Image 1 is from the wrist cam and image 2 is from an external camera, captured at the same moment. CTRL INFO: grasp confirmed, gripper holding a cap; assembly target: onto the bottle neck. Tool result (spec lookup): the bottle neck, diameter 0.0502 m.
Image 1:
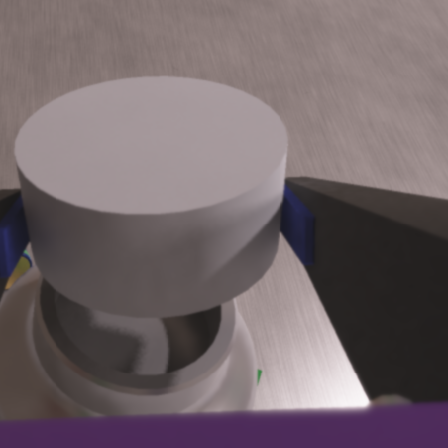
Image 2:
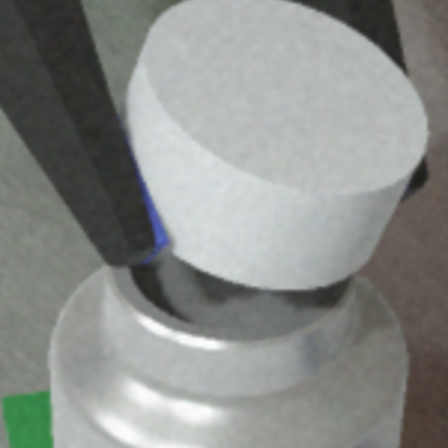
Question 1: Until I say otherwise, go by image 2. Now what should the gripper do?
Tilt the cap's top 17° left and 3° to the far side, pivoting on its bottom. Move the cap 2.1 mm left and 2.8 mm to the far side. Then guide it straight on.
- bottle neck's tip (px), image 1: [139, 298]
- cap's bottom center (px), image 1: [154, 231]
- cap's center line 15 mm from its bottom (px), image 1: [152, 175]
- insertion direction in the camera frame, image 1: [-0.18, 0.67, 0.72]
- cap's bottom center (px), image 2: [244, 185]
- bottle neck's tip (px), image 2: [231, 260]
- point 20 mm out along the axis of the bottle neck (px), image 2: [233, 181]
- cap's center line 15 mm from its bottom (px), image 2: [270, 128]
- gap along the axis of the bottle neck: 21.2 mm
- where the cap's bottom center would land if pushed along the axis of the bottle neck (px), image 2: [241, 269]
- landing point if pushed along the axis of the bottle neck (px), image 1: [139, 287]
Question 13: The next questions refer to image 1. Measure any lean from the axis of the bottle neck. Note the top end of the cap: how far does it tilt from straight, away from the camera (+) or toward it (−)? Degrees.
9°
